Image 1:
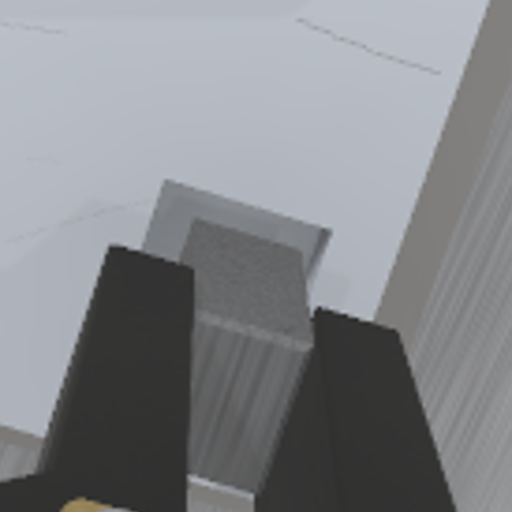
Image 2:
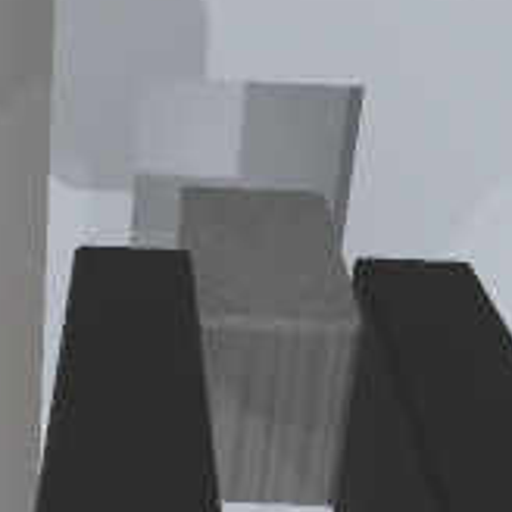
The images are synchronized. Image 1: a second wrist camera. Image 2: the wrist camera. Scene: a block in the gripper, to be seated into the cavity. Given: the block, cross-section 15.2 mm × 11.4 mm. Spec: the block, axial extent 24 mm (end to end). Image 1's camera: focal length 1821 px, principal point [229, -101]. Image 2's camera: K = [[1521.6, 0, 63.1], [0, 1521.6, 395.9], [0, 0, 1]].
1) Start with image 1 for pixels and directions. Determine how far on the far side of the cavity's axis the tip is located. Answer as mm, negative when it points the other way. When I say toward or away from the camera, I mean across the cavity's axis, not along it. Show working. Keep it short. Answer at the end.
Image 1: tip at [224, 298], cavity at [215, 300]
Image 2: tip at [242, 270], cavity at [239, 207]
Let g be the gap along the axis, d the offset away from image 1's camera, and s the offset to the right in image 1
s ≈ 0.9 mm
In image 1 it looks -0.2 mm out along the axis: 0.39 g + 0.92 d - 0.01 s = -0.2
In image 2 it looks 5.2 mm out along the axis: 0.4 g - 0.92 d + 0.04 s = 5.2
Solving: g = 6.3 mm, d = -2.9 mm
=> -2.9
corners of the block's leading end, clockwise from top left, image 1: [198, 222], [292, 251], [249, 373], [156, 345]
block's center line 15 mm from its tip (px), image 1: [225, 362]
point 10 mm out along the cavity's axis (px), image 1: [215, 340]
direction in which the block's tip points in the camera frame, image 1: [-0.01, -0.18, 0.98]
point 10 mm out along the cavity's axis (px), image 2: [249, 256]
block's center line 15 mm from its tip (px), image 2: [257, 356]
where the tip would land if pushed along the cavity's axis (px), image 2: [237, 239]
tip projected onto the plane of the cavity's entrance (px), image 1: [223, 274]

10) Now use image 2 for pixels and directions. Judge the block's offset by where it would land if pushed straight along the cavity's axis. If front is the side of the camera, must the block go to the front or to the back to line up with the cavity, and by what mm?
To the front, 2.9 mm.

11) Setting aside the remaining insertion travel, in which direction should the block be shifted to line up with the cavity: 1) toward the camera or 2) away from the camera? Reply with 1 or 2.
1
